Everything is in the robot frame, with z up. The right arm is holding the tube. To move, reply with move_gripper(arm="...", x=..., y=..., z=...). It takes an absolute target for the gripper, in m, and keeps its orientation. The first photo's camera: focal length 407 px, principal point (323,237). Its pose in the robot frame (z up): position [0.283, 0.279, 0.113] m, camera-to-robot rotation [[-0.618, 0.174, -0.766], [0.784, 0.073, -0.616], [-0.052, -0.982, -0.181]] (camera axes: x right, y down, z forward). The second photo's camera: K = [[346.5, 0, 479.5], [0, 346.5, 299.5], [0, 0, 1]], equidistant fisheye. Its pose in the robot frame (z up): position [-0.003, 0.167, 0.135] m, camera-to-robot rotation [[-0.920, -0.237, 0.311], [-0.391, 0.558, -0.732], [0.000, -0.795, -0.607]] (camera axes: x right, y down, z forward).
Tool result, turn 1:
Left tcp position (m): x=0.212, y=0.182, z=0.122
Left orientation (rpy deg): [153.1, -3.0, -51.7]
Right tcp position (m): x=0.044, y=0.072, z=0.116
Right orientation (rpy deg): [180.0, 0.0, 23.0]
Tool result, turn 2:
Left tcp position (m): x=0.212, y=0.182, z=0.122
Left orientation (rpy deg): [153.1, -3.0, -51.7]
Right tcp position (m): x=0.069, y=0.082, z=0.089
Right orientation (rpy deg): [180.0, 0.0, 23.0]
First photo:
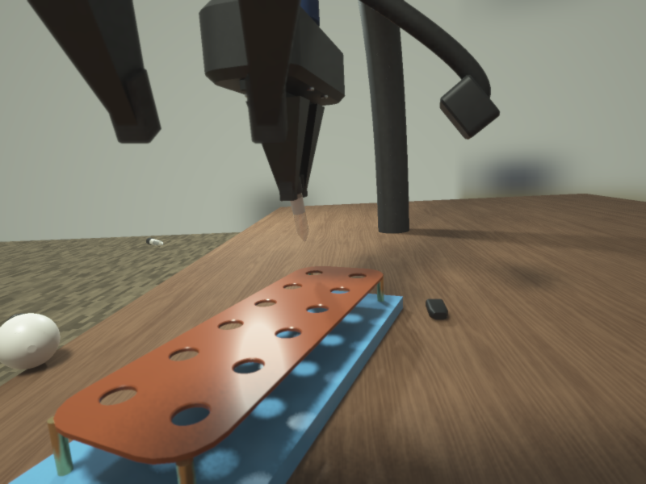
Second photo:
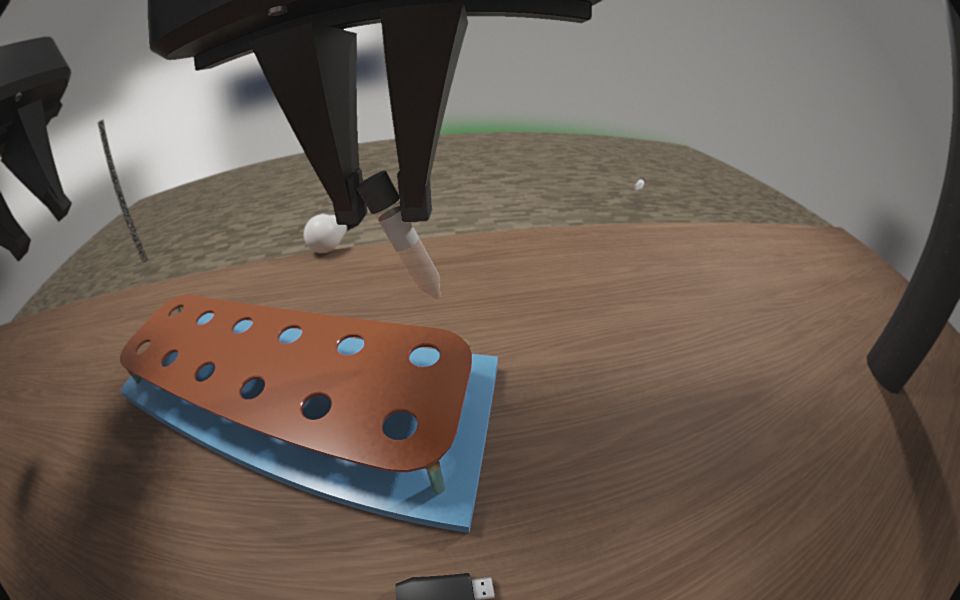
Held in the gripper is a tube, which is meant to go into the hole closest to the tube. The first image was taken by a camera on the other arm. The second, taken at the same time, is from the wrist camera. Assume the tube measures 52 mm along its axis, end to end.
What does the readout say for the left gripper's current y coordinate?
0.182
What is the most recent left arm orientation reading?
[153.1, -3.0, -51.7]
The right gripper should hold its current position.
move_gripper(arm="right", x=0.069, y=0.082, z=0.089)
